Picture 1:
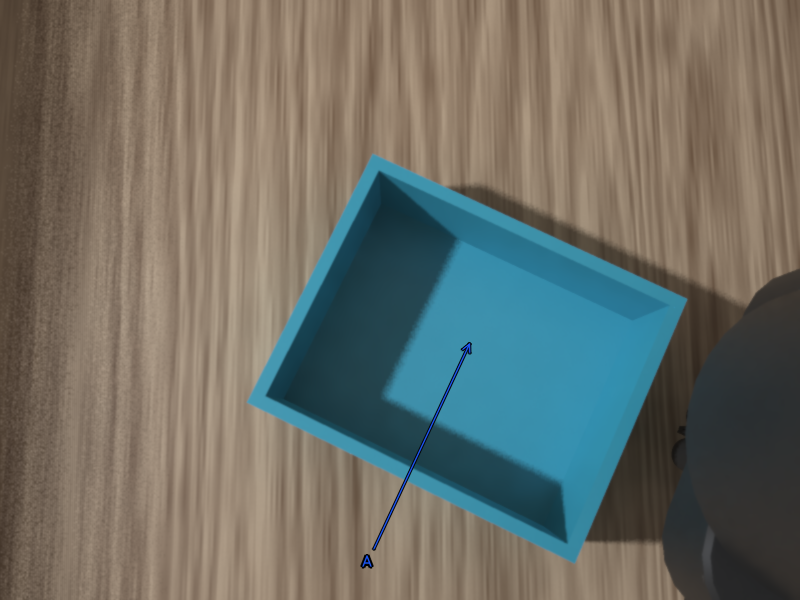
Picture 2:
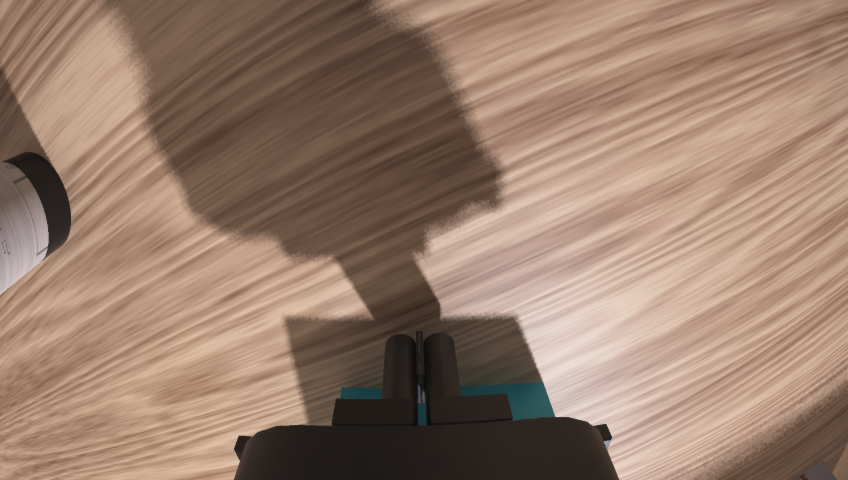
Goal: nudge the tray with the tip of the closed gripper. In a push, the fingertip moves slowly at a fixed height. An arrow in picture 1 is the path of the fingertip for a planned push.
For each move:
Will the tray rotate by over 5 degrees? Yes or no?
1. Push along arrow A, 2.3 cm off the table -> No
